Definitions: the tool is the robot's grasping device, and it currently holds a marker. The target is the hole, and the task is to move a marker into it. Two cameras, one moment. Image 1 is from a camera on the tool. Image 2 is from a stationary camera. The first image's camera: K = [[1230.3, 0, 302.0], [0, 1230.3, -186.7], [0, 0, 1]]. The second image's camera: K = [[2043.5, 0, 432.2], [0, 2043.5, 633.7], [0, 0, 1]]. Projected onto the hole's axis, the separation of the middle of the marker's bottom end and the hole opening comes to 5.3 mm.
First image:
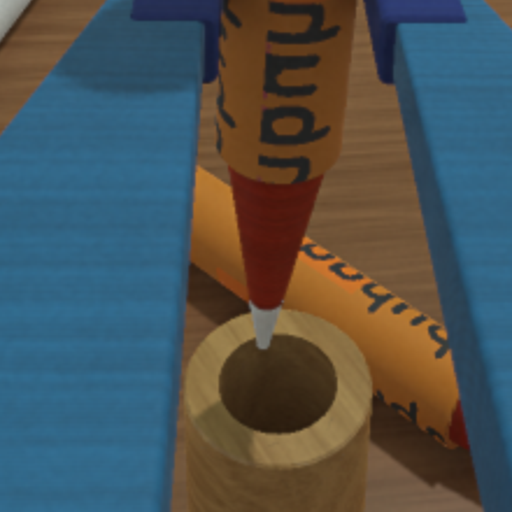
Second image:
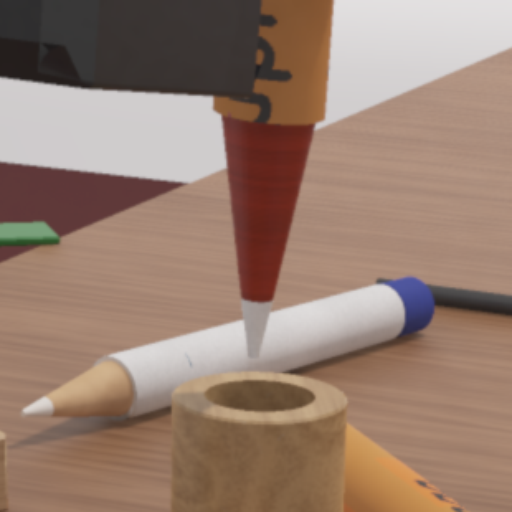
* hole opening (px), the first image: x=278, y=381
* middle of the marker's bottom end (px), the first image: x=262, y=344
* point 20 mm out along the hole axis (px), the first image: x=279, y=278
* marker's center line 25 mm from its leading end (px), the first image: x=273, y=210
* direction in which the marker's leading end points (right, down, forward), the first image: [-0.07, 0.90, 0.43]
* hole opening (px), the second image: x=259, y=395
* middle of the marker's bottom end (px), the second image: x=253, y=356
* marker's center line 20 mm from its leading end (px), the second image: x=261, y=228
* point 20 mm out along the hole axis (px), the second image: x=262, y=267
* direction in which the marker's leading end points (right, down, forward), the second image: [-0.10, 0.91, 0.41]
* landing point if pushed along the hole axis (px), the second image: x=252, y=390
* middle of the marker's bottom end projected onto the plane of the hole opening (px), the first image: x=262, y=370
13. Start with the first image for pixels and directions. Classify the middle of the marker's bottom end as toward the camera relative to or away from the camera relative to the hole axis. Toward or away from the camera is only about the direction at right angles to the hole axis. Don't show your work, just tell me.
away
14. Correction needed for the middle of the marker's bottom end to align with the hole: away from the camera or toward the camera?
toward
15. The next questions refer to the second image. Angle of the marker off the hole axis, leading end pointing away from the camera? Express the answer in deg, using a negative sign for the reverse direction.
1.3
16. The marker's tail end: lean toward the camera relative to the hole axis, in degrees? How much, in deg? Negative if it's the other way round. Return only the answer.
1.3
